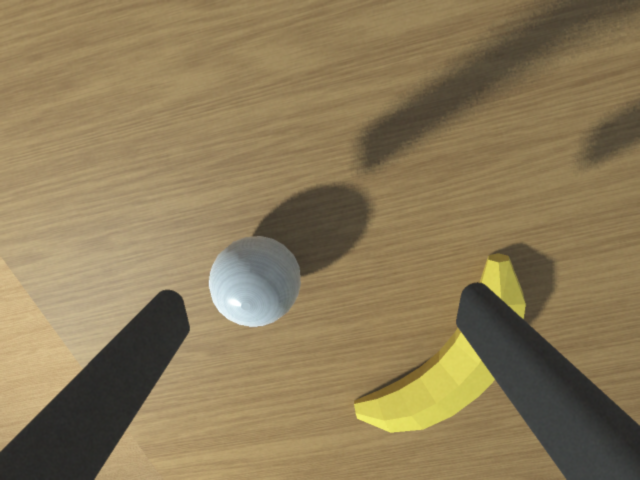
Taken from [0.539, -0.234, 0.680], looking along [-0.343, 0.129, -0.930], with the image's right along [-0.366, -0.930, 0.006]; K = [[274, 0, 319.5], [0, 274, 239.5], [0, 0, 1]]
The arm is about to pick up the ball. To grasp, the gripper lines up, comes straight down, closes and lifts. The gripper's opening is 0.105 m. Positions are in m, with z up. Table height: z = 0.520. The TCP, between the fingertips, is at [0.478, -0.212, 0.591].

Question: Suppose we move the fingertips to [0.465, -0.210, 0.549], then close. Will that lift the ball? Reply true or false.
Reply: false

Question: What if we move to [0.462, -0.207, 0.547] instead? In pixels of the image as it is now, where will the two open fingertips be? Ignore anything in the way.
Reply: [231, 289] and [418, 285]

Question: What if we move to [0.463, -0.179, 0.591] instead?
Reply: [139, 365] and [387, 359]

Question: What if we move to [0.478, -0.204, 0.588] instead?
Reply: [174, 313] and [433, 307]
